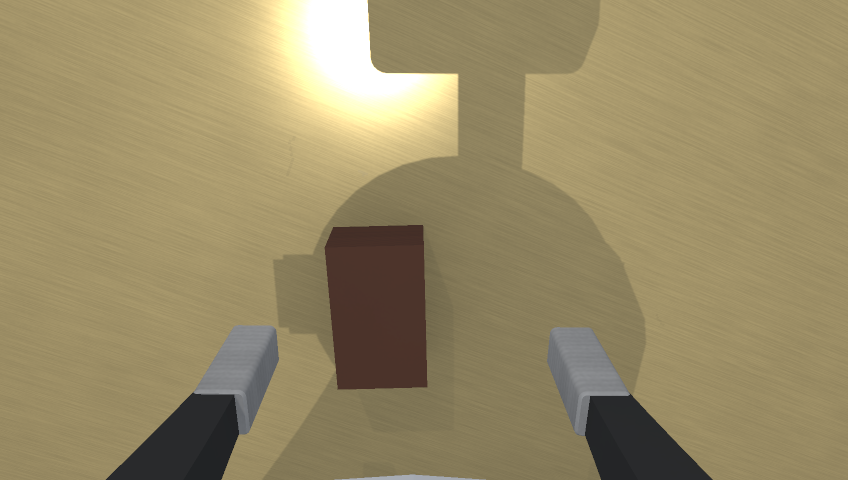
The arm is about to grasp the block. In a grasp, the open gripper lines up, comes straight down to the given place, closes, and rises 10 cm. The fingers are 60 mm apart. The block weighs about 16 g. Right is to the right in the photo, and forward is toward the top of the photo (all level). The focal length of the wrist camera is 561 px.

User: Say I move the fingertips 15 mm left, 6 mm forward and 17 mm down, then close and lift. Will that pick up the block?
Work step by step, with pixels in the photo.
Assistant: Open fingertips: (230, 286) and (474, 288)
Their height above the table: 25 mm
Way in: clear.
Between the pads: nothing. They close 9 mm short of it.
Answer: No
